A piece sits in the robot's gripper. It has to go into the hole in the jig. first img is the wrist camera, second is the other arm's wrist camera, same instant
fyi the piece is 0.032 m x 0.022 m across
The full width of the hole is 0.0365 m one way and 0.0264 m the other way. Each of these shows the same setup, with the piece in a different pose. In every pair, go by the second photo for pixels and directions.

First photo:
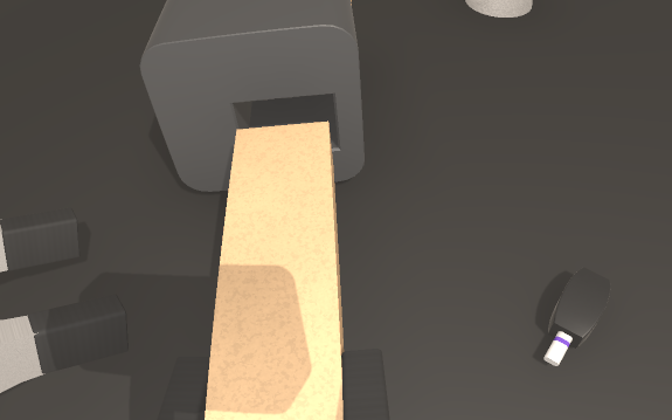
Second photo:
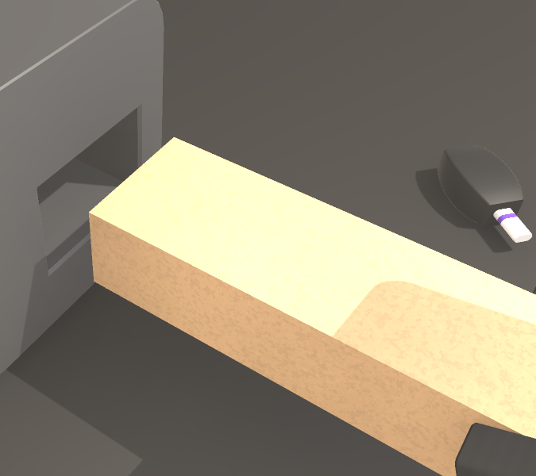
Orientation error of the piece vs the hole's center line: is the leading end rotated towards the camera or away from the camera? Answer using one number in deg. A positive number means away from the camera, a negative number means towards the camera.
0

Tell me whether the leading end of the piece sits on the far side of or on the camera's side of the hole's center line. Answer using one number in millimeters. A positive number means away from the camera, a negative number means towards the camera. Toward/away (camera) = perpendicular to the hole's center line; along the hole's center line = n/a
0.0

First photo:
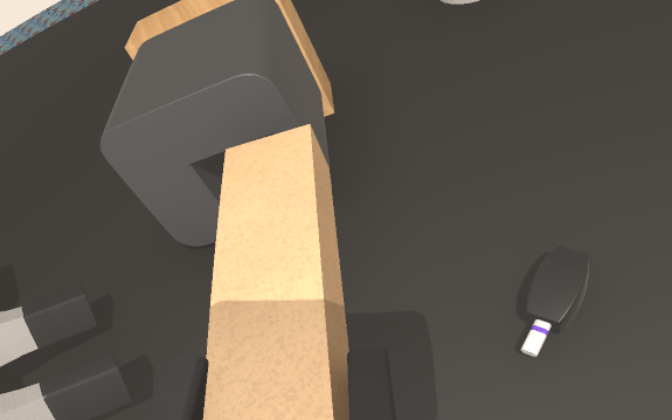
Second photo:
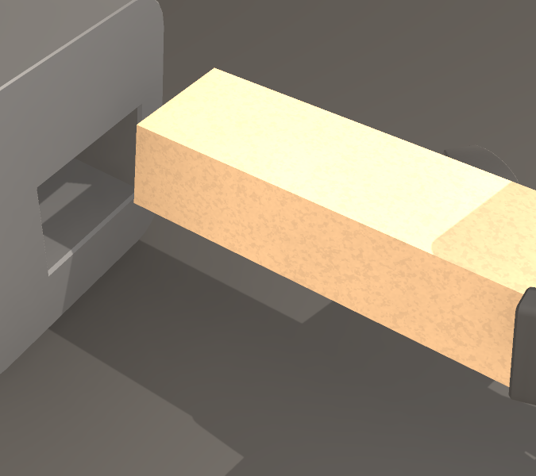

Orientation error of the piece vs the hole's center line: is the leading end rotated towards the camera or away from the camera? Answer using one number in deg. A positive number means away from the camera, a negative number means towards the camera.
0

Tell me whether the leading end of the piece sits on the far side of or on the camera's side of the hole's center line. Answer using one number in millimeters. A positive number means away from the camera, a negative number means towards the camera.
6.1

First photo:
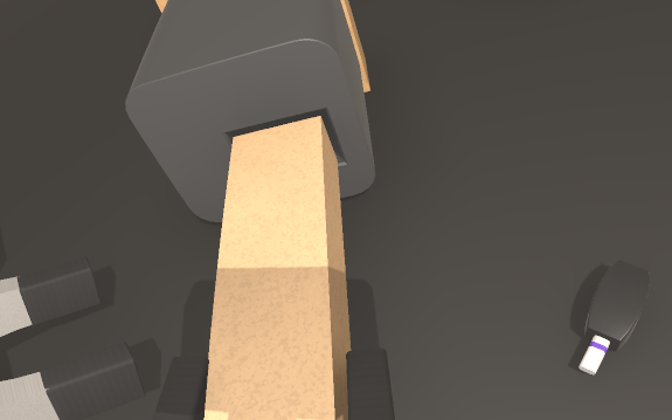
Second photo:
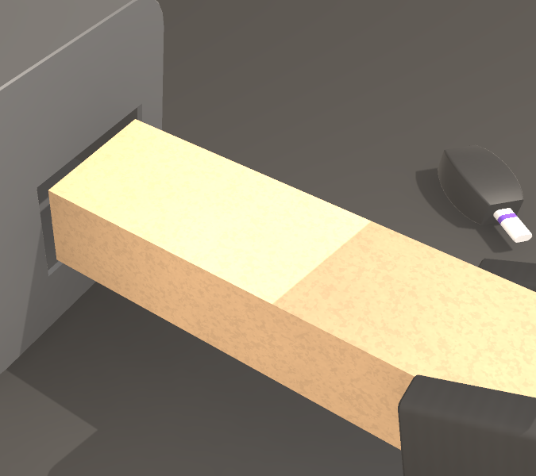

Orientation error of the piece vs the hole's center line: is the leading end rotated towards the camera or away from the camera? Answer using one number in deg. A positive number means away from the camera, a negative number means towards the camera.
0

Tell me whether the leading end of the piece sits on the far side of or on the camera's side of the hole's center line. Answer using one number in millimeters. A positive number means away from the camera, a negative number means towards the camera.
-0.2
